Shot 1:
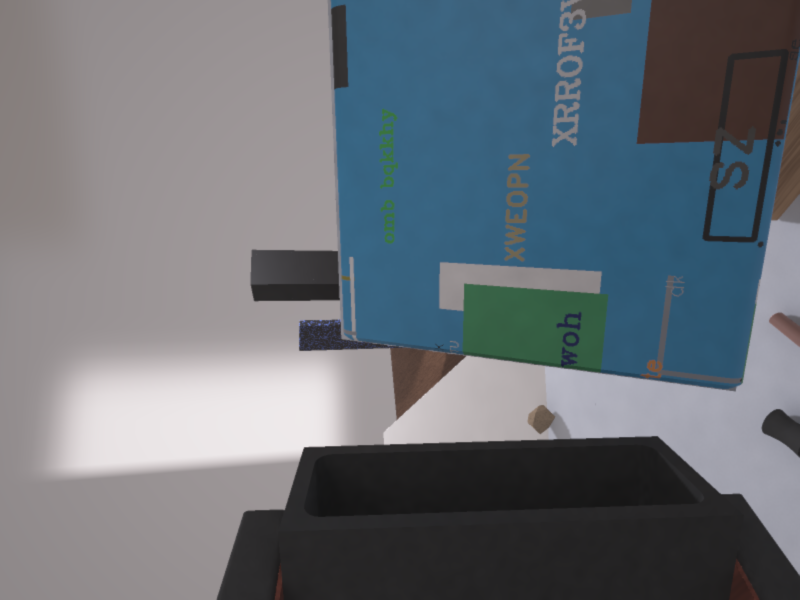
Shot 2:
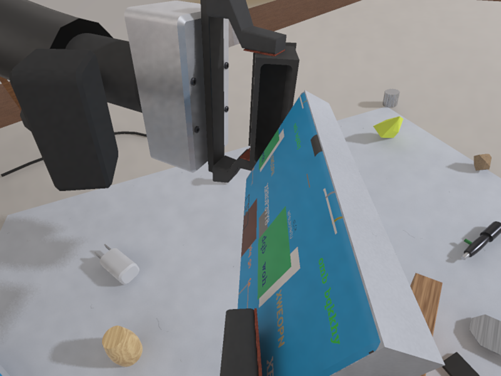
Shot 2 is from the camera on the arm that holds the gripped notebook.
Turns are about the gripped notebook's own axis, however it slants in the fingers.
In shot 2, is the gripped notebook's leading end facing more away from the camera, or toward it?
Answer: Away

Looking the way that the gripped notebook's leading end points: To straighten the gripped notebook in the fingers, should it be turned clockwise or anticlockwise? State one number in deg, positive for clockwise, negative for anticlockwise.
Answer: -26
